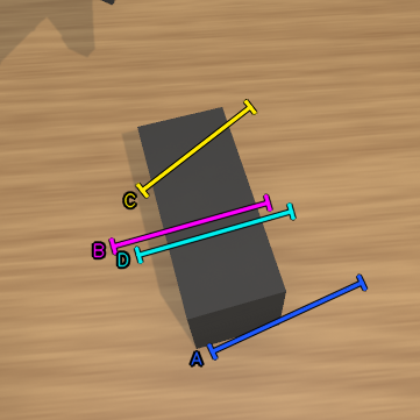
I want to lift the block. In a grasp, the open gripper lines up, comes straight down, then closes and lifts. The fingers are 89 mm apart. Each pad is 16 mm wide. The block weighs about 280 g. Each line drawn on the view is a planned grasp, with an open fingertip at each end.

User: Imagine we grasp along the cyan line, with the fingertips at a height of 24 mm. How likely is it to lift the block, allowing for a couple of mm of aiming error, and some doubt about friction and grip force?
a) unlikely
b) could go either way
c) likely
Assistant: c
